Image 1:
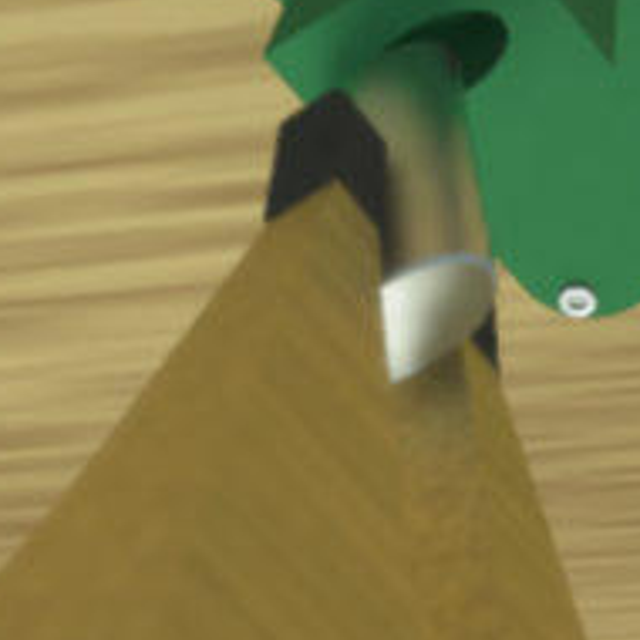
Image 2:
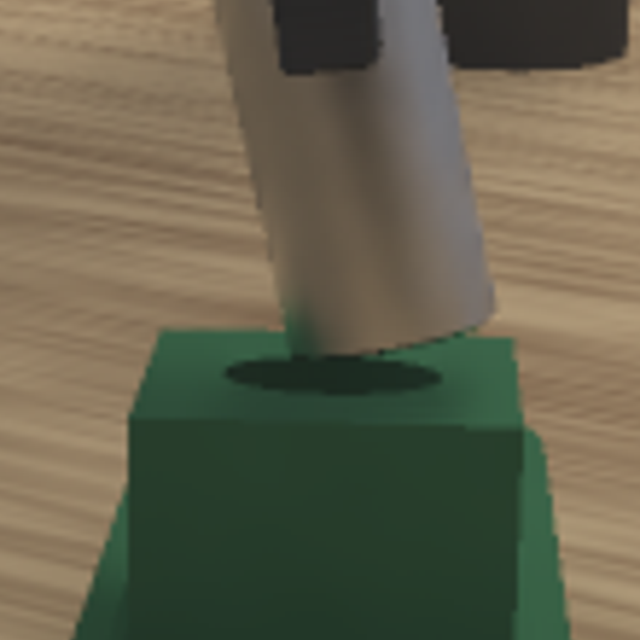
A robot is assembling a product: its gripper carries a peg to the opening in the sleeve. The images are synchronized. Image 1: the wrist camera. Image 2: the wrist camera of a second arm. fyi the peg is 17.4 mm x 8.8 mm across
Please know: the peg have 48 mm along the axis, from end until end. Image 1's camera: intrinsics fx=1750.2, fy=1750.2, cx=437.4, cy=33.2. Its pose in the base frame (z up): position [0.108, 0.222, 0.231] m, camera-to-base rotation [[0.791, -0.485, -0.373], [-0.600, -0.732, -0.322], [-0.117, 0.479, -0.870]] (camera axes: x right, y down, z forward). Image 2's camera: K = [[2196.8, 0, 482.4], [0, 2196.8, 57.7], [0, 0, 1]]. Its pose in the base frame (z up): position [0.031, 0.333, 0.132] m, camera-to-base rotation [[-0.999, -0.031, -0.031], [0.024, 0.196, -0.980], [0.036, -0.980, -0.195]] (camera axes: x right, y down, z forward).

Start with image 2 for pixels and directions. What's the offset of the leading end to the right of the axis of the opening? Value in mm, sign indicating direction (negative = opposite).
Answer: 5.0
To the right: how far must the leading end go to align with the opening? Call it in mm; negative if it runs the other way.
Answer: -5.0
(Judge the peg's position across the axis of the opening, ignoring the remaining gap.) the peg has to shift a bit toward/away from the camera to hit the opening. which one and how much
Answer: away, 1.3 mm
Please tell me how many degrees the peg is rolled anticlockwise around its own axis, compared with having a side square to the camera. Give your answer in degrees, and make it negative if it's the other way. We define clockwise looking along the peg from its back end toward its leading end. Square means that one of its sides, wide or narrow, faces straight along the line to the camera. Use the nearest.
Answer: -6
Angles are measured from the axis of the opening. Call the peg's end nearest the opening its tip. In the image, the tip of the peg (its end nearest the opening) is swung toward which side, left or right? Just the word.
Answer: right
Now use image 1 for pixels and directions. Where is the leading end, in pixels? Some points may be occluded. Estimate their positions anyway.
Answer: (386, 95)
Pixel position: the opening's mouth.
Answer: (435, 62)
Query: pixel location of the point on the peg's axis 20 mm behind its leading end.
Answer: (392, 176)
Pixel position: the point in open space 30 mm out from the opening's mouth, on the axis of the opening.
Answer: (396, 224)
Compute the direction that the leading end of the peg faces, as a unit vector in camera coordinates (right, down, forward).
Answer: [-0.06, -0.35, 0.93]
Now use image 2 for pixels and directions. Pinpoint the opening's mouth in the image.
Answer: (332, 374)
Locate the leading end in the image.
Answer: (394, 335)
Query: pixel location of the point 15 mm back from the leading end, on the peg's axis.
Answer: (357, 160)
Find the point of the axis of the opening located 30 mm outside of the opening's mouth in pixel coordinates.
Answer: (341, 15)
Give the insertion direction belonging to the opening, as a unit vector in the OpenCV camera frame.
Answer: [-0.04, 0.98, 0.19]
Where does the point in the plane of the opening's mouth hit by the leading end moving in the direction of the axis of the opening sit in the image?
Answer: (393, 381)
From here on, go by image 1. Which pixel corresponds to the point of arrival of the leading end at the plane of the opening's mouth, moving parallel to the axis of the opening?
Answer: (391, 76)
